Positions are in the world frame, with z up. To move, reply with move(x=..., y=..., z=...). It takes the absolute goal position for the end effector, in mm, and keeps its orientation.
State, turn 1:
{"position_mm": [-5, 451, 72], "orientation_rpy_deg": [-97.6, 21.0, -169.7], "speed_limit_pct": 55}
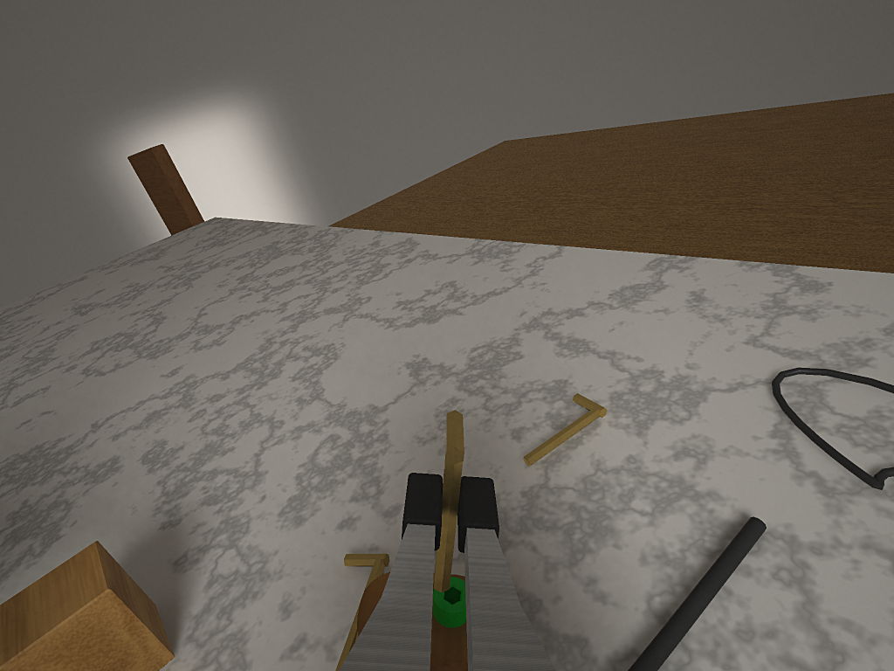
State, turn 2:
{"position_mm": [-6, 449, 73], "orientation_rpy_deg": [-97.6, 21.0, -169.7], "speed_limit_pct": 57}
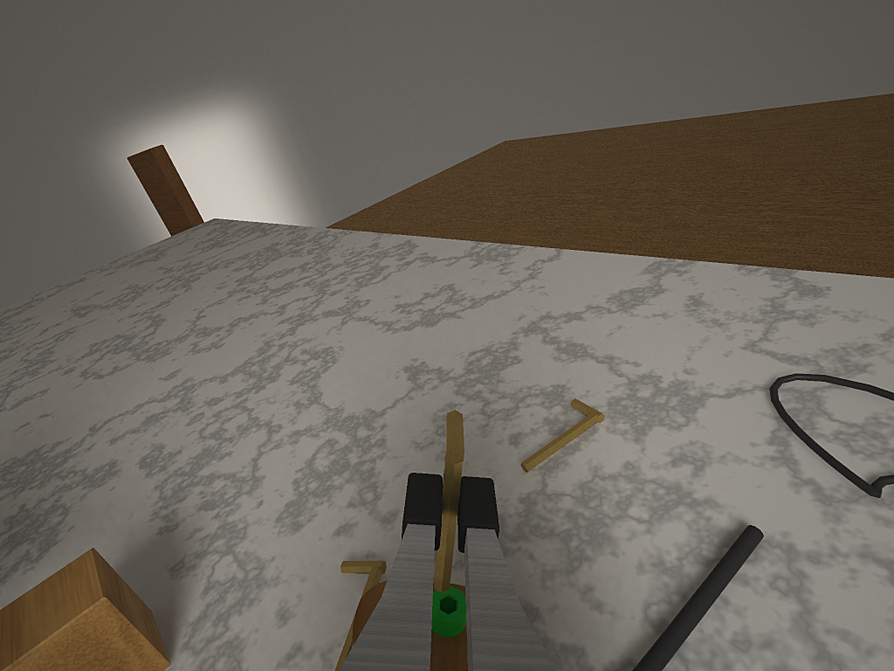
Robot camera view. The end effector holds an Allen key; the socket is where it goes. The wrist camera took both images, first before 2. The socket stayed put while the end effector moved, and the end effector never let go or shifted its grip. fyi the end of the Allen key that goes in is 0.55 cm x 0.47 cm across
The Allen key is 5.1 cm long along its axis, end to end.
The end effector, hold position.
move(x=-6, y=449, z=73)
